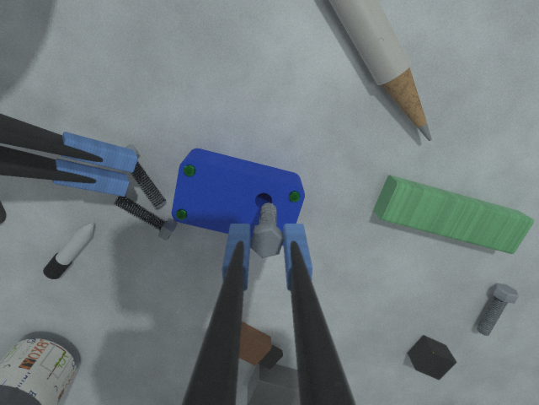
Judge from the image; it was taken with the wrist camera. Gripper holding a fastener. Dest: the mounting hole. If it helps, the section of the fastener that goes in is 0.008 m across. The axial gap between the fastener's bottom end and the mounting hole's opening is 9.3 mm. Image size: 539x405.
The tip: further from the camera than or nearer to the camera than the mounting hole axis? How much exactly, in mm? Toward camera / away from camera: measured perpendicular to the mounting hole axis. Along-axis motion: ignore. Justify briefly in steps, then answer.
Tip at (268, 209), mounting hole at (263, 201)
Gap along the axis ≈ 9.3 mm
Pushed straight in, it lands at (268, 202)
Its miss has a component of 1.8 px further from the camera
Scale that way ≈ 1.77 px/mm
Offset = 1.8 / 1.77 = 1.0 mm
=> Further, 1.0 mm
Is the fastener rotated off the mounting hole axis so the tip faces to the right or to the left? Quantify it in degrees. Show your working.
Tip at (268, 209)
30 mm back along its center line: (267, 236)
If it were straight, that would be at (269, 238)
The difference has a component of 2.3 px to the left
At about 2.38 px/mm, that's 2.3 / 2.38 = 1.0 mm
Its tail end leans asin(1.0 / 30) = 2° that way, so its tip points to the right
=> Right, 2°
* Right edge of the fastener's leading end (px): (276, 210)
